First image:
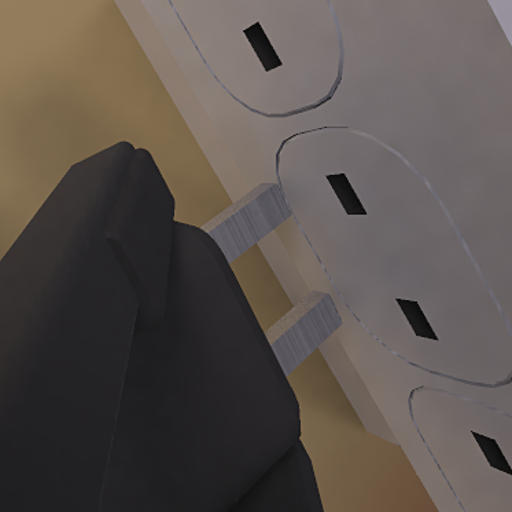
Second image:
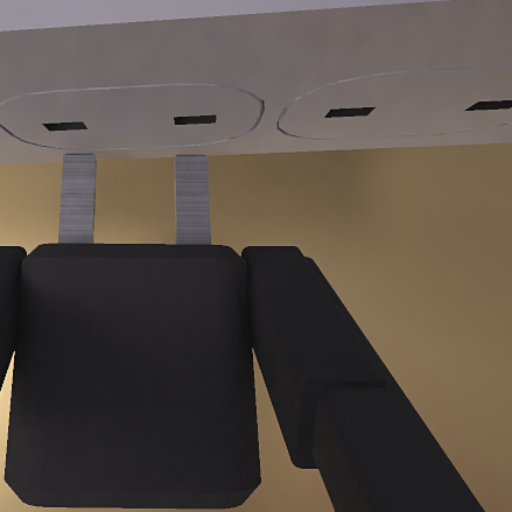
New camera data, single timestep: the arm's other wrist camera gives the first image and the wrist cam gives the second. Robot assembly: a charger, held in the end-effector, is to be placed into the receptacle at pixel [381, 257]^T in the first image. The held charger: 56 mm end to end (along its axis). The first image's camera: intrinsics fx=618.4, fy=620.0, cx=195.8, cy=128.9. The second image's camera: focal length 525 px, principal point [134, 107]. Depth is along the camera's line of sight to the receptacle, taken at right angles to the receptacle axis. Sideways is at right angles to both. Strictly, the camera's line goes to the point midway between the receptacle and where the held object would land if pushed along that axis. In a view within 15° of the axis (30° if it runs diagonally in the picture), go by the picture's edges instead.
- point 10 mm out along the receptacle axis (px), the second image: [130, 182]

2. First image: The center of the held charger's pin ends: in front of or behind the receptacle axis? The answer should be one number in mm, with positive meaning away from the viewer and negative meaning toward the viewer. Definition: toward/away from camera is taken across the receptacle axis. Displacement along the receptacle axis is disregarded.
+15.9

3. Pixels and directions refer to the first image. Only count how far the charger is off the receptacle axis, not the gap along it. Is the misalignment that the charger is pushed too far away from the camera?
Yes

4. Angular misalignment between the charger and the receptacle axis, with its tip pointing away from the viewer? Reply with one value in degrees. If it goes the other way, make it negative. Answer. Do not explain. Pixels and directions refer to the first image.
+3

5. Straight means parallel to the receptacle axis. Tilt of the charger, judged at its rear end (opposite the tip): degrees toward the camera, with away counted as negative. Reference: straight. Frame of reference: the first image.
3°
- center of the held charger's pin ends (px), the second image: [135, 156]
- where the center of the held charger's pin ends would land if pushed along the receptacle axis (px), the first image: [310, 247]
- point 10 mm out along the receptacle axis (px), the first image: [336, 298]
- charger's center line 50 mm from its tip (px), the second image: [132, 447]
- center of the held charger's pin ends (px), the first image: [304, 252]
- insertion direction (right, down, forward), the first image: [0.77, -0.49, 0.41]
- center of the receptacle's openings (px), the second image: [129, 123]
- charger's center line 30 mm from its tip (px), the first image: [170, 362]
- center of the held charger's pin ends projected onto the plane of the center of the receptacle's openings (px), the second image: [135, 149]

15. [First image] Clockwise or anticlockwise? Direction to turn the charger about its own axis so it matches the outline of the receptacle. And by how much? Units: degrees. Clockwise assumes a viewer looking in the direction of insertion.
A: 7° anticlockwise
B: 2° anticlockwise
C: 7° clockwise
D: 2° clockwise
A

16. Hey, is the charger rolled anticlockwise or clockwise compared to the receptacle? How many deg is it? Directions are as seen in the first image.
clockwise, 7°
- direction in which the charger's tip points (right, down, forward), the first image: [0.76, -0.47, 0.46]
